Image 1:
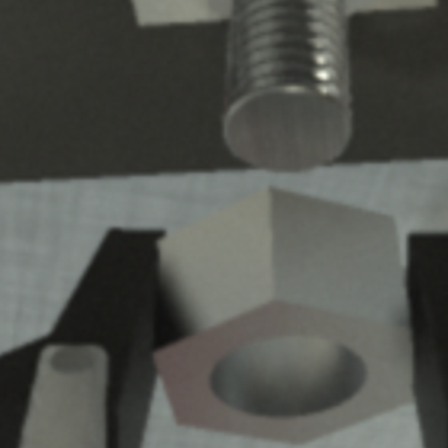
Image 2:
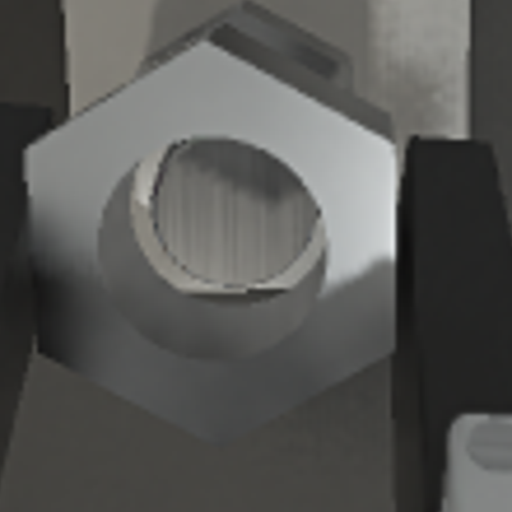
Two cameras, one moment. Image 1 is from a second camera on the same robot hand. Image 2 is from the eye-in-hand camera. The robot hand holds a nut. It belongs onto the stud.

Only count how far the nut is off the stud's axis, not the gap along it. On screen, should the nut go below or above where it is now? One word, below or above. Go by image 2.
below
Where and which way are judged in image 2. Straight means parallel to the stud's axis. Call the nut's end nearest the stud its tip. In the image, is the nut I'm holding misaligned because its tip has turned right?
Yes
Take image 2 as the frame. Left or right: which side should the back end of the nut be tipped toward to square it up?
Right
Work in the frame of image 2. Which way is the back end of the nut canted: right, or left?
It's canted left.
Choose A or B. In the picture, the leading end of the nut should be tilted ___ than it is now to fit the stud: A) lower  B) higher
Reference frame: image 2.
B
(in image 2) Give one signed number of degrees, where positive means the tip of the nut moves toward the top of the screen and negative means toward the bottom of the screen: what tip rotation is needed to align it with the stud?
2.1
